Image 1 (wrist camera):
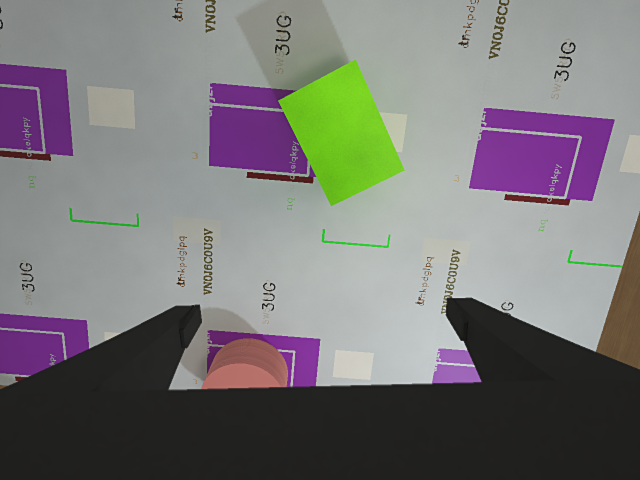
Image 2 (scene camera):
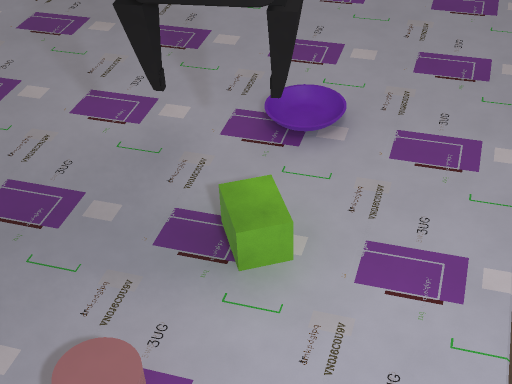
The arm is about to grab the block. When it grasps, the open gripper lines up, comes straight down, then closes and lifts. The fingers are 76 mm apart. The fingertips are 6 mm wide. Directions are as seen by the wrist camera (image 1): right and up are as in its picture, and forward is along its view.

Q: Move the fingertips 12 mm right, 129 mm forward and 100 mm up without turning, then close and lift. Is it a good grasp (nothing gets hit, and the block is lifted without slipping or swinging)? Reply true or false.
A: true

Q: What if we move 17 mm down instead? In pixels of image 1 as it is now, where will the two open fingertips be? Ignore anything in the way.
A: (201, 368) and (445, 362)

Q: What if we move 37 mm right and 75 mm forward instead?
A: (320, 286) and (476, 282)

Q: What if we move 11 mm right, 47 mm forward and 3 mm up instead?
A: (257, 287) and (437, 282)

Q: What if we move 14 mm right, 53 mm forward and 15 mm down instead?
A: (266, 327) and (441, 322)
